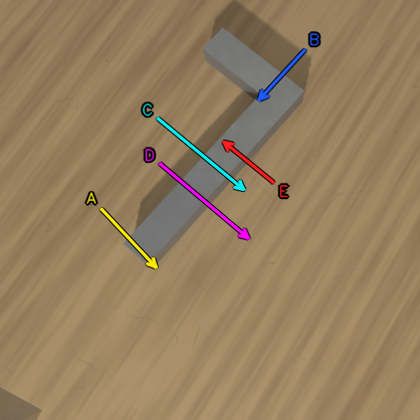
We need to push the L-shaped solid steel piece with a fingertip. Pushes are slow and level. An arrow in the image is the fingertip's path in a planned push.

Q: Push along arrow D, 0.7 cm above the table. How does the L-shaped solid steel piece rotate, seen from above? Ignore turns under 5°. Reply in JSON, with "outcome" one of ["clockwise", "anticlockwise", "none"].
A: {"outcome": "anticlockwise"}
